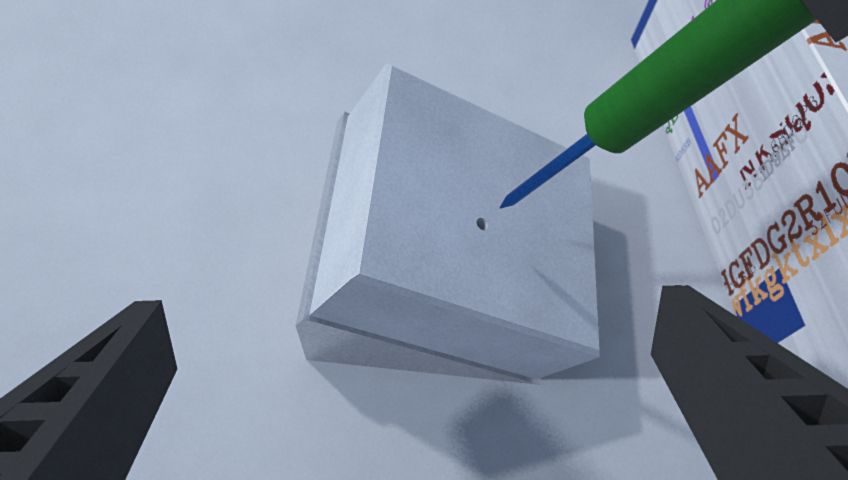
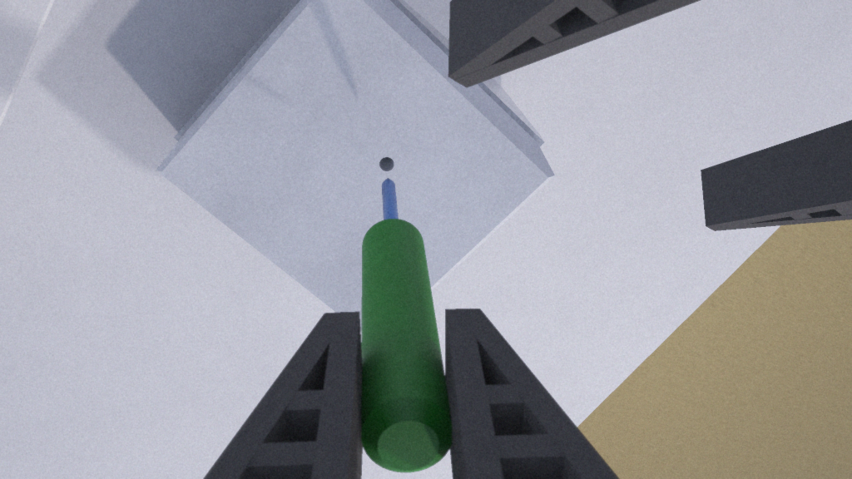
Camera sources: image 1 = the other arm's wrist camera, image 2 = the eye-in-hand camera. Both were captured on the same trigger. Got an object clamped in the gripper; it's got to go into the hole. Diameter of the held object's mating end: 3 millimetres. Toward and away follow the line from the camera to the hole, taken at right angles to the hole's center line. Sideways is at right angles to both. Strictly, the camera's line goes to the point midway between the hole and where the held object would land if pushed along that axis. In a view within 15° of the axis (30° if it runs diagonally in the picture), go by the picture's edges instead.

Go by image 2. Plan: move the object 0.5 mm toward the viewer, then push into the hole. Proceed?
Yes. It's already straight, so go ahead.
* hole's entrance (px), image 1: [482, 223]
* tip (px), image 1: [500, 207]
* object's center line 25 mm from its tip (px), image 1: [567, 157]
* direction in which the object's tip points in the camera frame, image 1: [-0.47, 0.38, 0.80]
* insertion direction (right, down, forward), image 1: [-0.49, 0.39, 0.78]
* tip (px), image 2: [387, 178]
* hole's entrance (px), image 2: [386, 164]
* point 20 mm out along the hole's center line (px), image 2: [386, 195]
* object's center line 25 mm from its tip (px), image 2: [391, 222]
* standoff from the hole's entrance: 8.5 mm
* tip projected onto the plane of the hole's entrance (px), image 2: [387, 166]
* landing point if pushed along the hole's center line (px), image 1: [480, 222]
